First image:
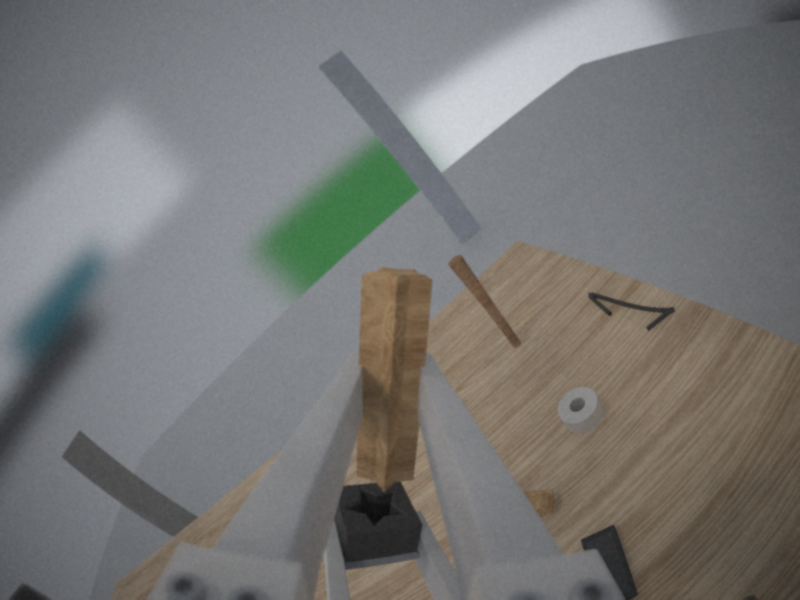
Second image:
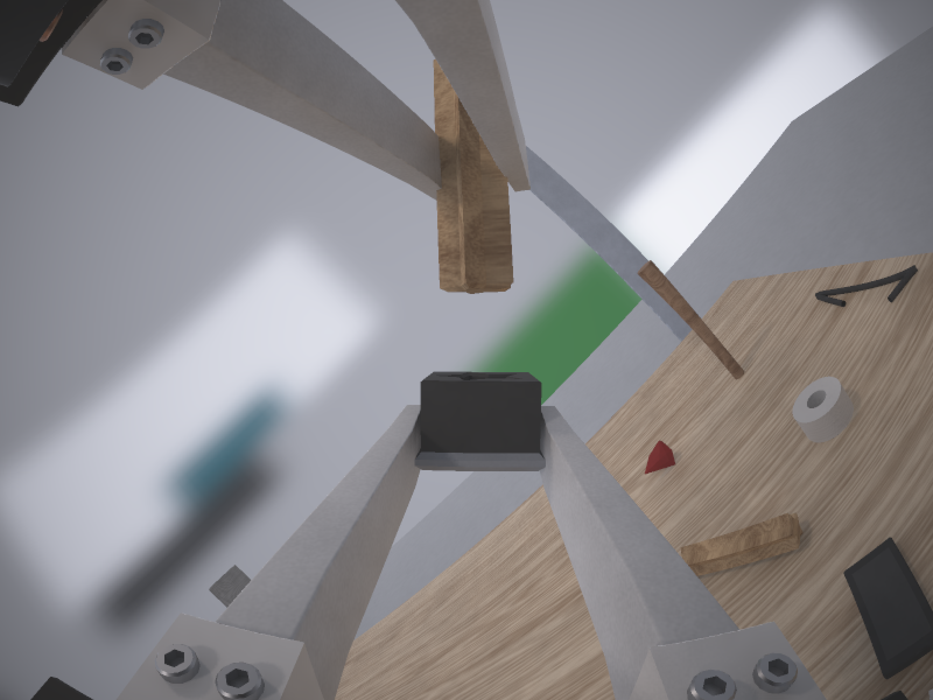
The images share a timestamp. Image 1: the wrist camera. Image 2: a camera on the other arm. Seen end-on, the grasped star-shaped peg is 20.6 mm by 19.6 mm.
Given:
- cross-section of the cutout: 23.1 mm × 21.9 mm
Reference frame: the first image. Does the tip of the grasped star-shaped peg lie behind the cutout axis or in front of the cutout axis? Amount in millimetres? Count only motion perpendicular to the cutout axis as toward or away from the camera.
8 mm in front

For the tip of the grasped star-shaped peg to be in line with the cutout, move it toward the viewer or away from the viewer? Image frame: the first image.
Away

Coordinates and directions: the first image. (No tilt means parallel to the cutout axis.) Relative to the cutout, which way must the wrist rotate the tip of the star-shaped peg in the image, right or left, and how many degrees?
Left, 3 degrees

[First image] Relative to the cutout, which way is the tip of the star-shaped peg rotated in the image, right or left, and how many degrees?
Right, 3 degrees

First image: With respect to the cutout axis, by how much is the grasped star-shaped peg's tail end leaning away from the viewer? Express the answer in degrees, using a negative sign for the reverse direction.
-1

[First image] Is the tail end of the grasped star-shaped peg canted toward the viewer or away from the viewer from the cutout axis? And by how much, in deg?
1° toward

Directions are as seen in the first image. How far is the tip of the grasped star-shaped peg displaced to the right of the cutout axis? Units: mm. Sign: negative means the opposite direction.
2

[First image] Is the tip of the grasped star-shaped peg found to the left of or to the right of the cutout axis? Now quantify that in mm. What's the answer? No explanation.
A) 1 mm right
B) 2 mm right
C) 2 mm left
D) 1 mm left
B

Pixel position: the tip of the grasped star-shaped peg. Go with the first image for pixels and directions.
(385, 475)

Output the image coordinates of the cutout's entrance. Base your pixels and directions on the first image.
(375, 504)

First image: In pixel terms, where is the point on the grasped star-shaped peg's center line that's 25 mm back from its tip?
(388, 419)

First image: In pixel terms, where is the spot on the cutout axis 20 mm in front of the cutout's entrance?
(379, 469)

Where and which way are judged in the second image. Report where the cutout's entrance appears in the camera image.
(481, 376)

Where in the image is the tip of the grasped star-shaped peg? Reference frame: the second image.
(479, 290)

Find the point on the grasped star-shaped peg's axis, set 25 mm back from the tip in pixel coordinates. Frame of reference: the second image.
(475, 202)

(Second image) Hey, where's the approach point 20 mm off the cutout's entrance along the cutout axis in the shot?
(481, 306)

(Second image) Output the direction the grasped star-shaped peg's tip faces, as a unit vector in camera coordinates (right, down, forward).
[0.04, 1.00, 0.02]

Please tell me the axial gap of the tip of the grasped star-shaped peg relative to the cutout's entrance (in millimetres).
24

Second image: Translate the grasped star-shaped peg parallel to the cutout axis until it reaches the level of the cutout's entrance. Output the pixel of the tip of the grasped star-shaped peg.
(479, 378)

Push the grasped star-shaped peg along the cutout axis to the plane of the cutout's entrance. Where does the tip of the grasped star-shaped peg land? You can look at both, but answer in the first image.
(379, 518)

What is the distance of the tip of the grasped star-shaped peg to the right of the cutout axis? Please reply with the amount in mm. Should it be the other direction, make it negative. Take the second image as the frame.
-1
